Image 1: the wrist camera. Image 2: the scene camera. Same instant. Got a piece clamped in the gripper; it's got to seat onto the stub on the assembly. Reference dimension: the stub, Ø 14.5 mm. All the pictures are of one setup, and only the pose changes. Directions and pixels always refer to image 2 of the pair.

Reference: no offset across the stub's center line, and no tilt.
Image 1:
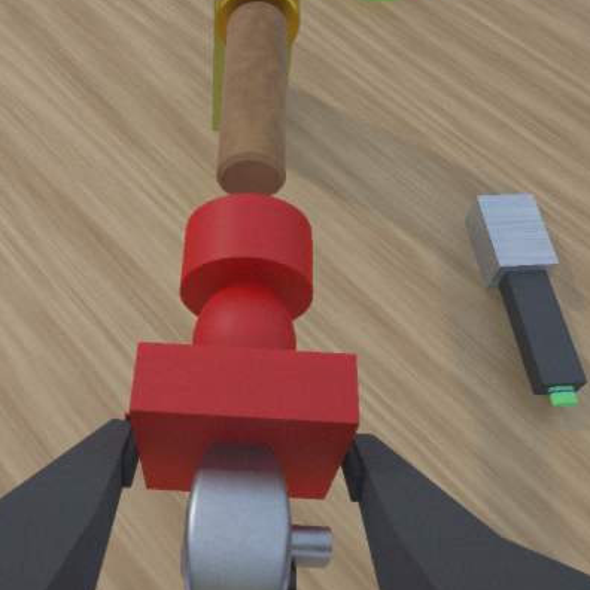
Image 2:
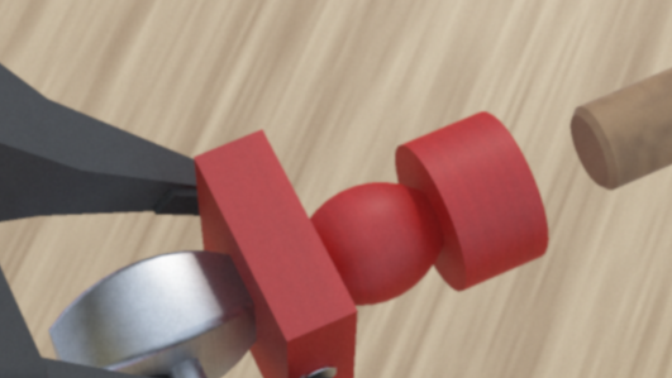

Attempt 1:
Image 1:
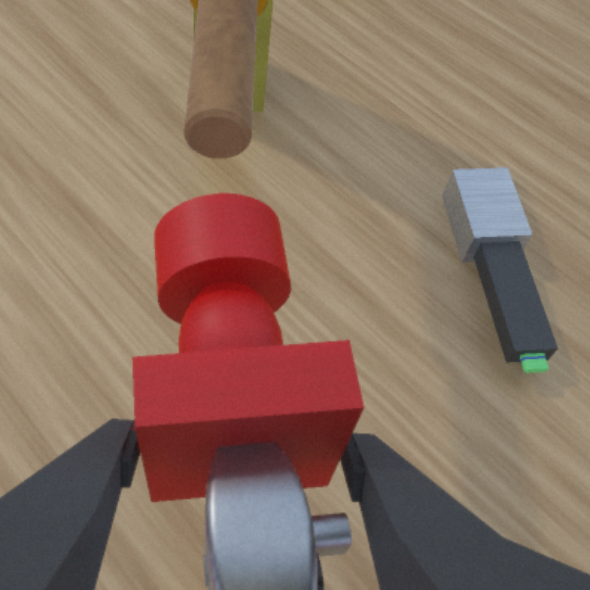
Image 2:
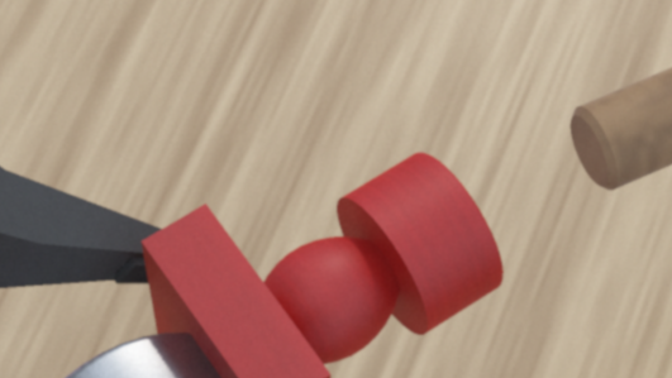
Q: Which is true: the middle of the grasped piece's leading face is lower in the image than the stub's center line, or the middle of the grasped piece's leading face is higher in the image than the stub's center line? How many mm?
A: Lower, 2 mm
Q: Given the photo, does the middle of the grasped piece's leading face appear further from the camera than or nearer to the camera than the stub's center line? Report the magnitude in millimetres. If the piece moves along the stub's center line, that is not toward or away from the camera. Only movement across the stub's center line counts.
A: Further, 1 mm
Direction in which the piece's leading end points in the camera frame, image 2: [0.82, -0.51, 0.27]
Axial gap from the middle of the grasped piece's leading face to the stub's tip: 24 mm

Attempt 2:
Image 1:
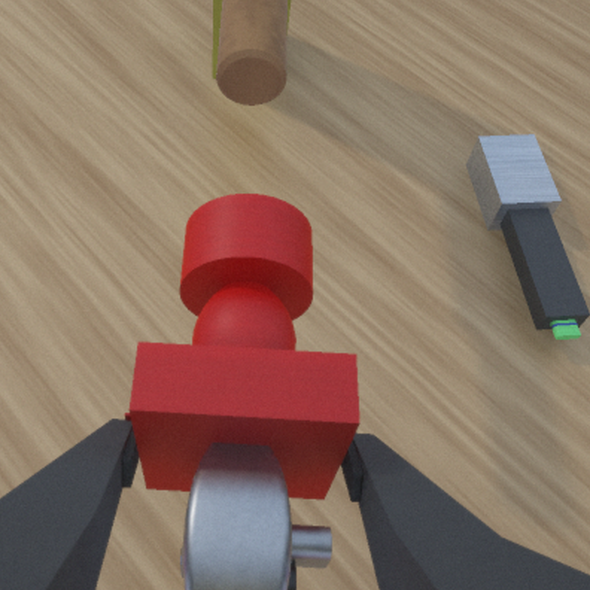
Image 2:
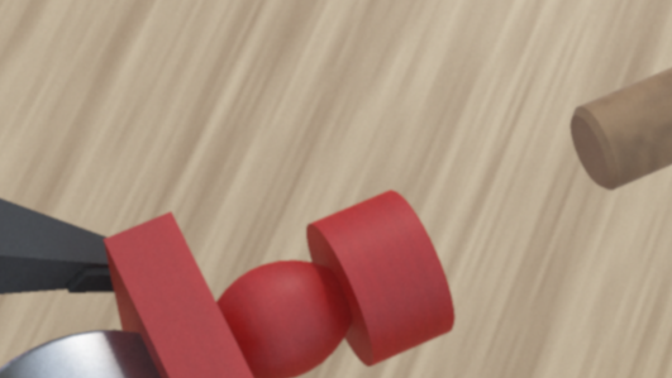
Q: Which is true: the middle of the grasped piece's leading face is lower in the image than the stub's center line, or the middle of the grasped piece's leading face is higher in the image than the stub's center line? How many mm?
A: Lower, 6 mm
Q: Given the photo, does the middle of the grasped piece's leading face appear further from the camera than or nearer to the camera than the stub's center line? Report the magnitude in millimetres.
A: Further, 11 mm
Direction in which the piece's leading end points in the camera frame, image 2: [0.90, -0.38, 0.21]
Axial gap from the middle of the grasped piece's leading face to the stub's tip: 30 mm

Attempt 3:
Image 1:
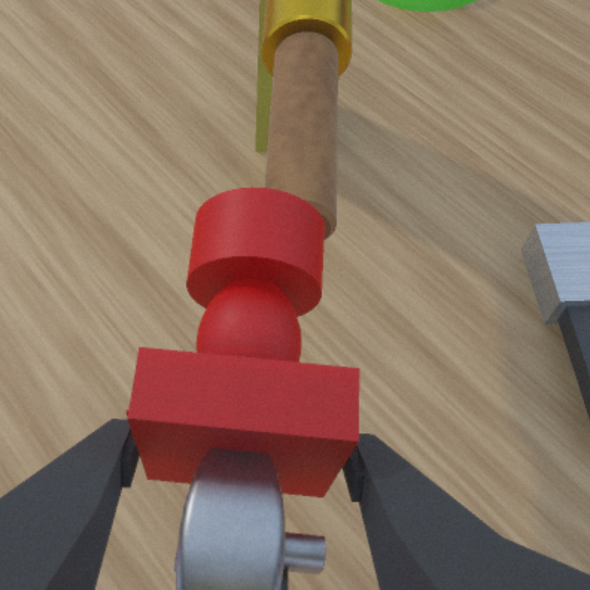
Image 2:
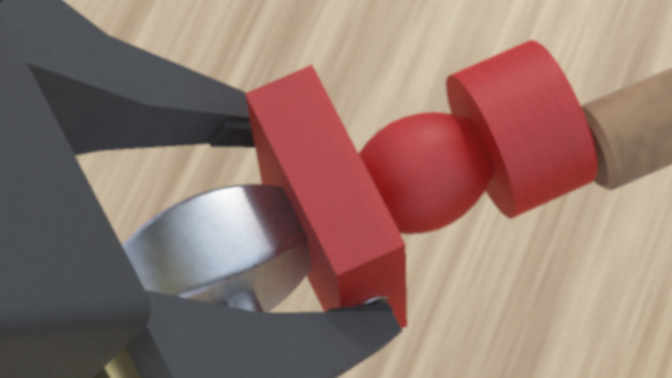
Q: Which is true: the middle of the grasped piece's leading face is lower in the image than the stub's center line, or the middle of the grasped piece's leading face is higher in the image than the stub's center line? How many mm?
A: Higher, 8 mm
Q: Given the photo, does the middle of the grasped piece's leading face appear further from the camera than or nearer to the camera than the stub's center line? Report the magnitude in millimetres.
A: Further, 2 mm
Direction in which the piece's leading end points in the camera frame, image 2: [0.90, -0.41, 0.14]
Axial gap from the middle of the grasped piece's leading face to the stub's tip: 1 mm

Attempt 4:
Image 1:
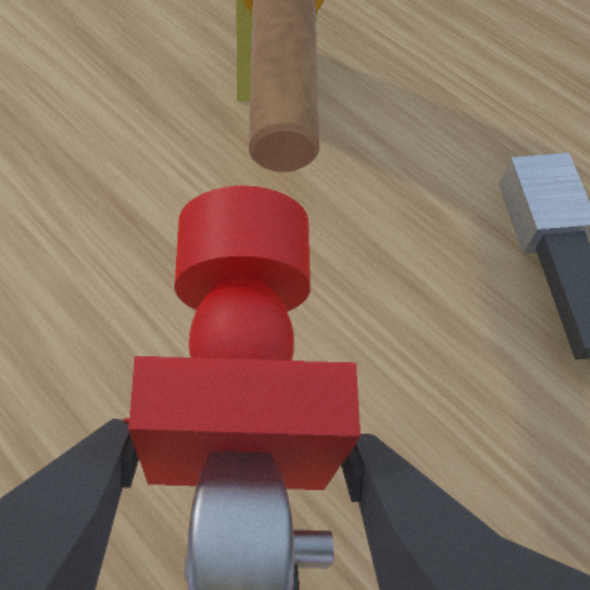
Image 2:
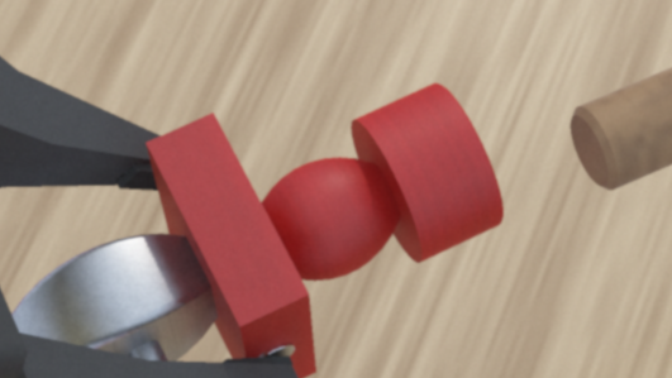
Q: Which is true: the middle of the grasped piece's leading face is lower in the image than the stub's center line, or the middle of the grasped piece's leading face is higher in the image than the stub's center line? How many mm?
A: Higher, 7 mm
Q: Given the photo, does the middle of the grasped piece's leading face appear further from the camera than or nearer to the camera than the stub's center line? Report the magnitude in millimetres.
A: Further, 3 mm
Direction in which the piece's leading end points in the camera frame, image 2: [0.89, -0.42, 0.17]
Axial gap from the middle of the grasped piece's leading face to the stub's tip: 18 mm
